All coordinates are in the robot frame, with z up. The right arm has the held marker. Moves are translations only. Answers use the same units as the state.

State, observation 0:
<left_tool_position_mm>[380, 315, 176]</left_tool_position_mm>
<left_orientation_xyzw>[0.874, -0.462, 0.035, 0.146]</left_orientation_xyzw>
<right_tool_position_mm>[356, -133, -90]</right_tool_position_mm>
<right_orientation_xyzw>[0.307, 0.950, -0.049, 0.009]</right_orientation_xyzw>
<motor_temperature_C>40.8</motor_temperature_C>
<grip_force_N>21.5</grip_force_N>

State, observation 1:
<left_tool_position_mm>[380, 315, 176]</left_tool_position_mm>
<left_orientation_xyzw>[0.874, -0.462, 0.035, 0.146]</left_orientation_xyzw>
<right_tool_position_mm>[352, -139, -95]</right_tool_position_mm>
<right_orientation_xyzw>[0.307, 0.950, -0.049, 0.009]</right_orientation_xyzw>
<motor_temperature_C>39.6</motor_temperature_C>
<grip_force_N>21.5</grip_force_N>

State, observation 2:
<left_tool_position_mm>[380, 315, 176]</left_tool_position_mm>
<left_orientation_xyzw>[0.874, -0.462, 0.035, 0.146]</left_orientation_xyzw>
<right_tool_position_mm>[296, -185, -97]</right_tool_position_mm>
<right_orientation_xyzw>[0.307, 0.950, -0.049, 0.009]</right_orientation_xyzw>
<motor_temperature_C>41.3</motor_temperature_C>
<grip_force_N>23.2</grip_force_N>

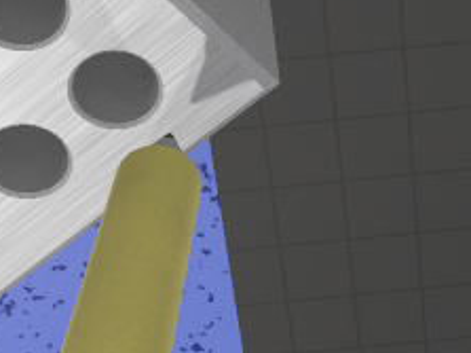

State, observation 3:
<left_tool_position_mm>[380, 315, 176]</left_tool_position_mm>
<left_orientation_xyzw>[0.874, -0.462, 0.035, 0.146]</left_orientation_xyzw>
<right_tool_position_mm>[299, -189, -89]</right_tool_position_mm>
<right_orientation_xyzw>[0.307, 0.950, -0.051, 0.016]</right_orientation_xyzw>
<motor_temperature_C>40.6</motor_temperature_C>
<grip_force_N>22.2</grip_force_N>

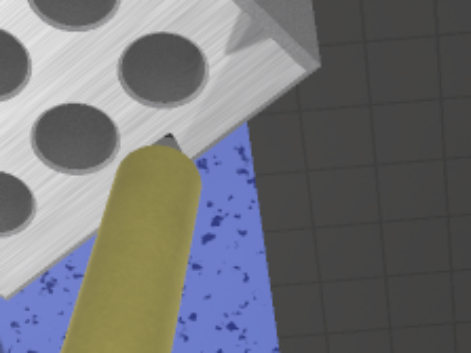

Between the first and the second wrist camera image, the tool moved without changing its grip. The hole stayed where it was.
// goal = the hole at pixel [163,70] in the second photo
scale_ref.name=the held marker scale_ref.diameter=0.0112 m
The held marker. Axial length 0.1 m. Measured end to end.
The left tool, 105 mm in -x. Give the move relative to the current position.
[-105, 0, 0]
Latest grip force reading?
22.2 N
